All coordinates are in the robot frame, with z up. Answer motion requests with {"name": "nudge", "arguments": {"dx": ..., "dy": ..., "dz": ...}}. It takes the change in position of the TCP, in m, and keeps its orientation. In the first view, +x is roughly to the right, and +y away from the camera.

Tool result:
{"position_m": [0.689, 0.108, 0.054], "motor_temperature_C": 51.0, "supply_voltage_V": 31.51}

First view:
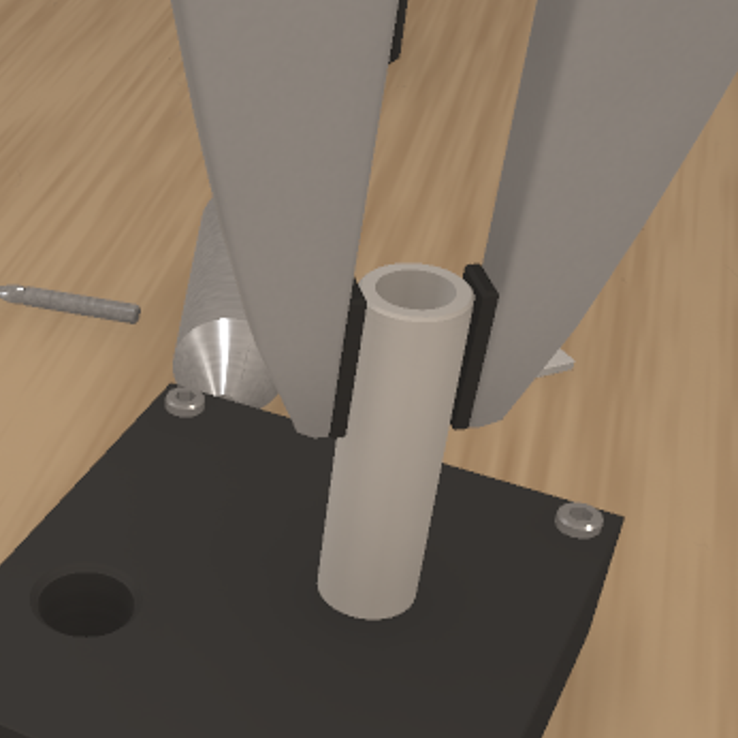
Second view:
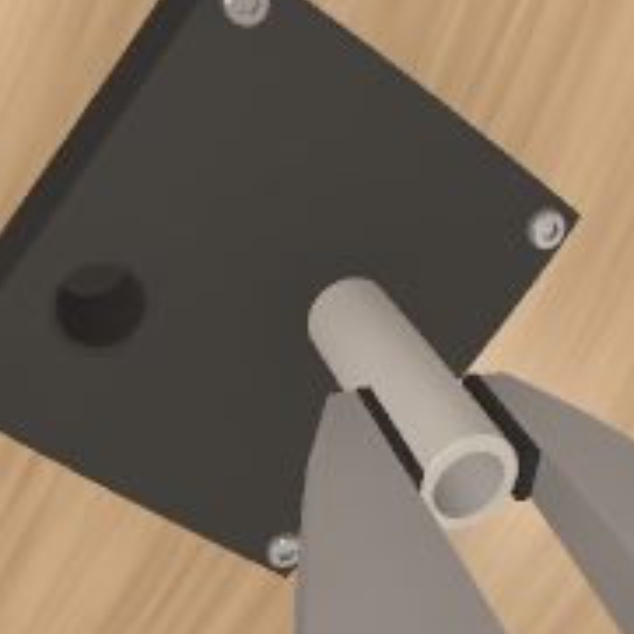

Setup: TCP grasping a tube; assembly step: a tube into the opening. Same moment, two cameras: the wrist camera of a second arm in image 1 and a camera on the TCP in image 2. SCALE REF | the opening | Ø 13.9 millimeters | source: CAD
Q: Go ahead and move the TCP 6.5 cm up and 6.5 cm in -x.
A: {"name": "nudge", "arguments": {"dx": -0.065, "dy": 0.000, "dz": 0.065}}
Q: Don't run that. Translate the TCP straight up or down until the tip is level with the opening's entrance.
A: {"name": "nudge", "arguments": {"dx": 0.000, "dy": 0.000, "dz": -0.002}}
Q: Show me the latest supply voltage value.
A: 31.51 V
